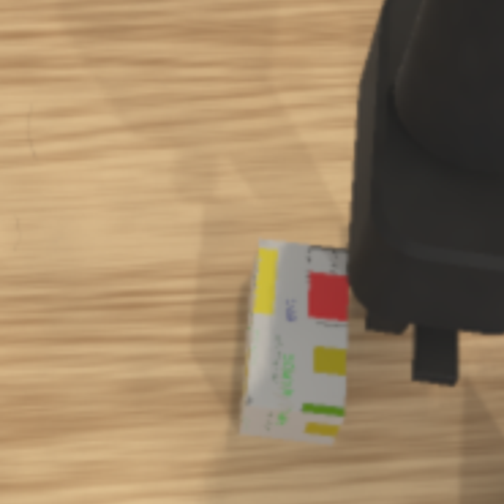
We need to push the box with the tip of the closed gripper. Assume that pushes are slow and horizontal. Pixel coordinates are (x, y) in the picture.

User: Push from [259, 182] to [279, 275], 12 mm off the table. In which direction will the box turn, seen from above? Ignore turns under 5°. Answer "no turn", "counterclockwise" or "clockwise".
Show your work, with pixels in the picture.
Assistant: In the picture, it goes mostly down.
The center of mass is at [295, 340].
The push's line passes through the center of mass.
Pushing down, through the center of mass, slides it with almost no turn.
Answer: no turn
